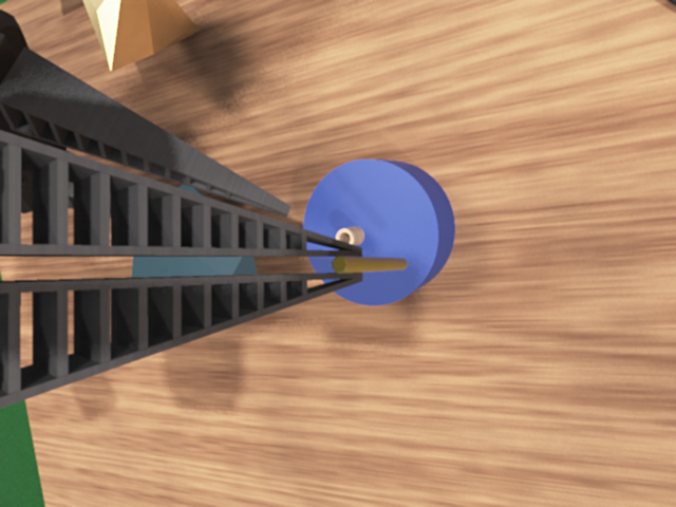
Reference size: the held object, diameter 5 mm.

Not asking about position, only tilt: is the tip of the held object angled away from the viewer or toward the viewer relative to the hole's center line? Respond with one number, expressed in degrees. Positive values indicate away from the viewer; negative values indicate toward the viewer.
6
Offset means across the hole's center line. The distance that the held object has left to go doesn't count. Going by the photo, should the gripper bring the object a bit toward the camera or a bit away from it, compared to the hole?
A bit away from the camera, 24.5 mm.
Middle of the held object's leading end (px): (401, 263)
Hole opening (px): (344, 238)
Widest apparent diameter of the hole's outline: 12 px
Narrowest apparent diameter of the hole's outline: 11 px
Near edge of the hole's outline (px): (349, 236)
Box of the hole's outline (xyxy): [339, 232, 350, 244]
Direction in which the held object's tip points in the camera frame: [0.41, 0.02, 0.91]
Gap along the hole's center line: 8.5 mm
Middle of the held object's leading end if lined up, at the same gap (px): (335, 240)
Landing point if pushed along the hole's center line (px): (409, 260)
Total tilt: 9 deg
